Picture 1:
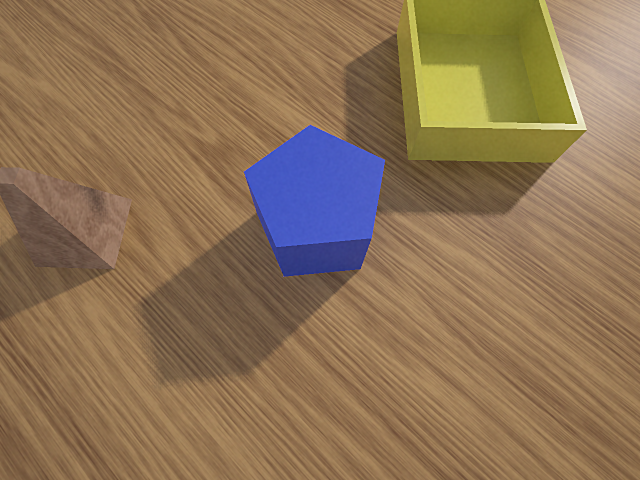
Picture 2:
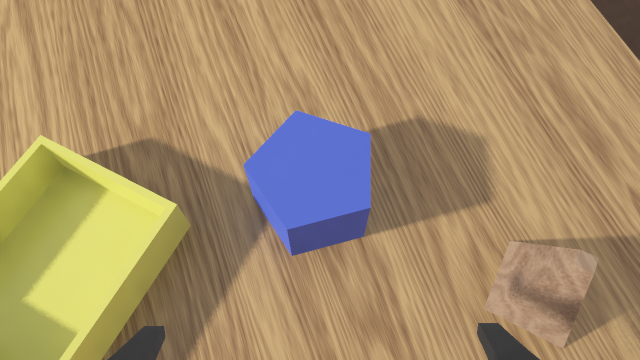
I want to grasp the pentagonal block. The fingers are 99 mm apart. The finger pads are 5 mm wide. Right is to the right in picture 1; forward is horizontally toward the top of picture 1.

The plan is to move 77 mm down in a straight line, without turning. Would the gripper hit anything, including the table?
No
